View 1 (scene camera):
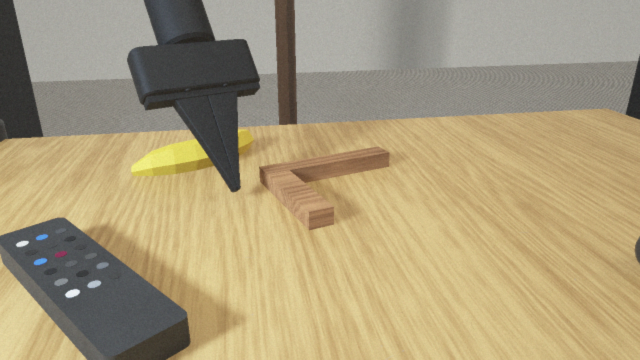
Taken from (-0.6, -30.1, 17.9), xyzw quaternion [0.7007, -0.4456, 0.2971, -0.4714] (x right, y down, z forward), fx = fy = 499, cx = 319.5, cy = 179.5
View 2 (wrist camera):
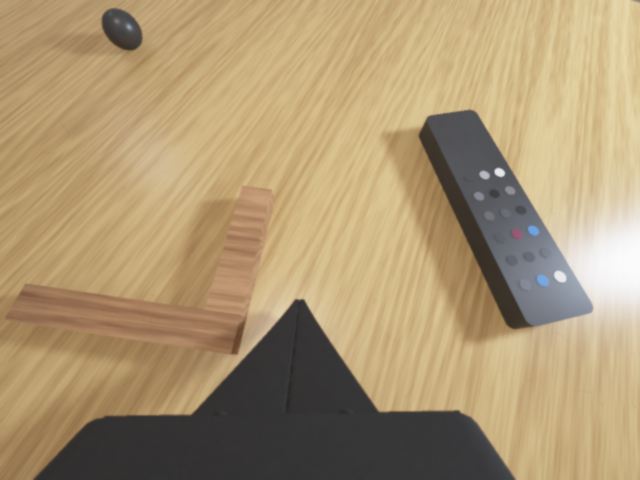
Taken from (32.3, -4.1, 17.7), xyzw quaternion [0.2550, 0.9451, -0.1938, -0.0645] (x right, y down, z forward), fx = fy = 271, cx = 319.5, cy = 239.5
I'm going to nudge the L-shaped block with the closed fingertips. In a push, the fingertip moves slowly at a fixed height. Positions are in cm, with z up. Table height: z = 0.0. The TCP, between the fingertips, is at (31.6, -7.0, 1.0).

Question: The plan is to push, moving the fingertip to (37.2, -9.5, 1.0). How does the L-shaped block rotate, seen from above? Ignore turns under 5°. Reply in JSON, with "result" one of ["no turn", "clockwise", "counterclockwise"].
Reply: {"result": "clockwise"}

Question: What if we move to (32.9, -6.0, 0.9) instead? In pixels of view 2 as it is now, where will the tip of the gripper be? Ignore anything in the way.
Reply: (288, 333)

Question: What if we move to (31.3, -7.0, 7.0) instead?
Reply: (298, 276)

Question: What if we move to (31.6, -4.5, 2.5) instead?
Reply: (322, 343)
